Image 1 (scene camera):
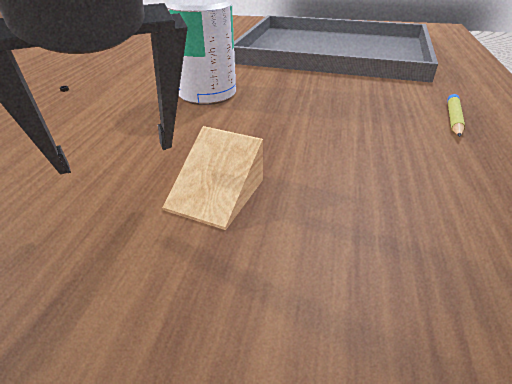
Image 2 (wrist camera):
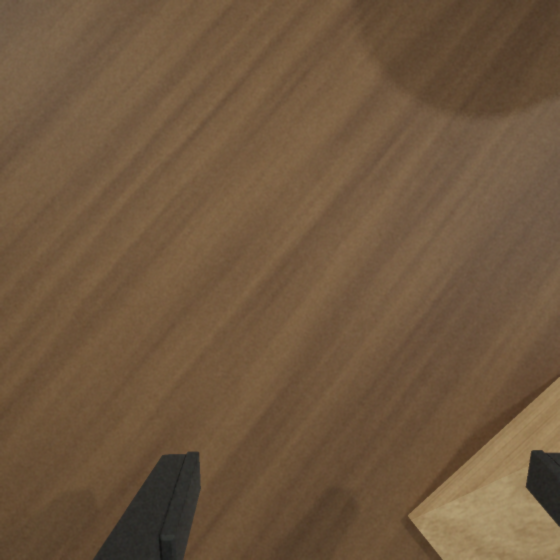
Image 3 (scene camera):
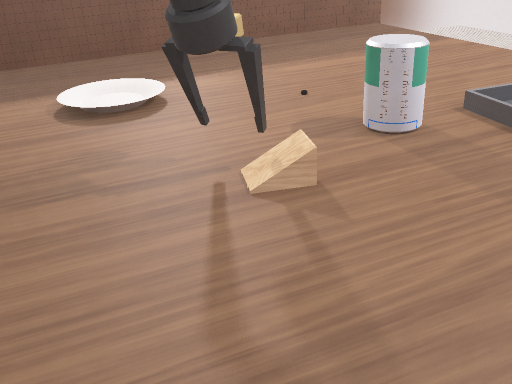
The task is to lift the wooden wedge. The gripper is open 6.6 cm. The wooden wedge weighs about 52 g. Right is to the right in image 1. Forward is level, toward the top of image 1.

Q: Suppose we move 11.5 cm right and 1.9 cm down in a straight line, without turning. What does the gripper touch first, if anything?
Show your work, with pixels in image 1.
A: Path of the gripper's tip: (117, 157) to (271, 177)
Height above the table: 4.1 cm to 2.2 cm
After 5.3 cm, a finger hits the wooden wedge at (237, 157).
Answer: The wooden wedge
